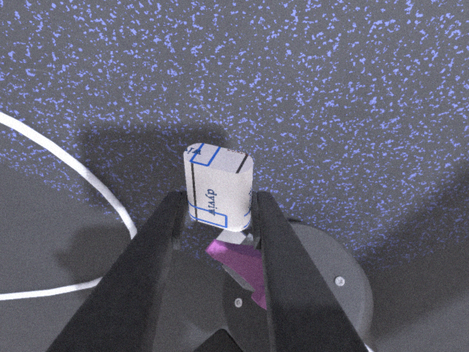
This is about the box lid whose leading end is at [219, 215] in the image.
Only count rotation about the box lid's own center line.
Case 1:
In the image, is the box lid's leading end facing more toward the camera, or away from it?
away
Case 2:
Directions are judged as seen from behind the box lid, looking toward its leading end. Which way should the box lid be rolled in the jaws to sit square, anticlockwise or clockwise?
anticlockwise
